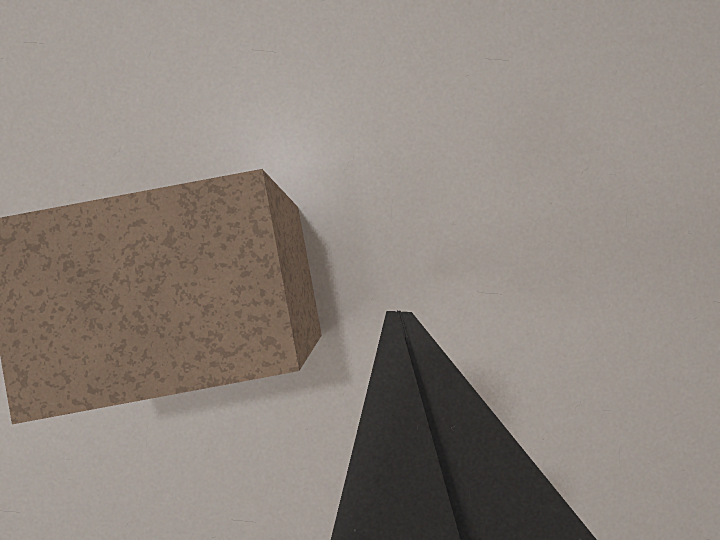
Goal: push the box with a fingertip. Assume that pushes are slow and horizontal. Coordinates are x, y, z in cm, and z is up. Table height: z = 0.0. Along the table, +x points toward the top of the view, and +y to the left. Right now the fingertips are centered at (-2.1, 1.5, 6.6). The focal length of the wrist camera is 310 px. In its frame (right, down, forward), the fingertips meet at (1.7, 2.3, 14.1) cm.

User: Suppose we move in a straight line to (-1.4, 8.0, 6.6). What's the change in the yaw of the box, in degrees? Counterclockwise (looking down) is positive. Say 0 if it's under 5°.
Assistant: 0

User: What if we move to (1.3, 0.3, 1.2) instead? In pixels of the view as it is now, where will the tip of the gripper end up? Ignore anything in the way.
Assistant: (406, 254)

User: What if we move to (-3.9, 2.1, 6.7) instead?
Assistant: (385, 361)

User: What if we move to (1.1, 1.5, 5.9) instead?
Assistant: (396, 251)

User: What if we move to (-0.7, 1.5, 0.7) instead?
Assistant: (386, 286)
